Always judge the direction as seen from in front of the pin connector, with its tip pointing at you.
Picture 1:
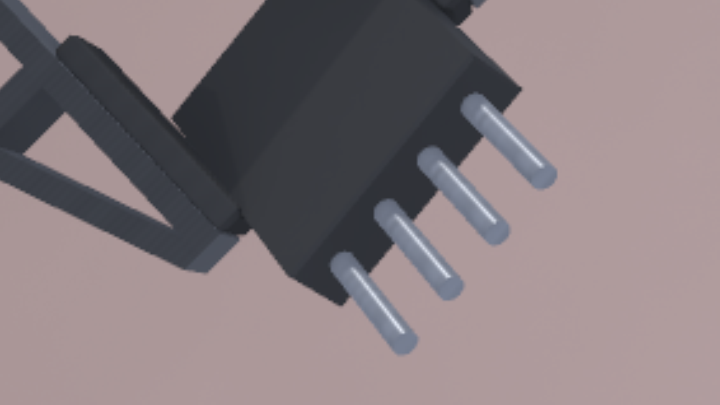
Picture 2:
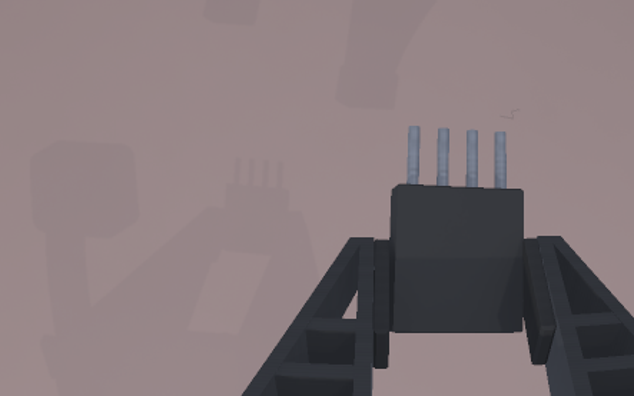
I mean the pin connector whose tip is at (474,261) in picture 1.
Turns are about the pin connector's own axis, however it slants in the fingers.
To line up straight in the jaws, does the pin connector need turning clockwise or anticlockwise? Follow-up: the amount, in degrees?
clockwise, 9 degrees

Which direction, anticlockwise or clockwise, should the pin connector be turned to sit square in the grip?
clockwise
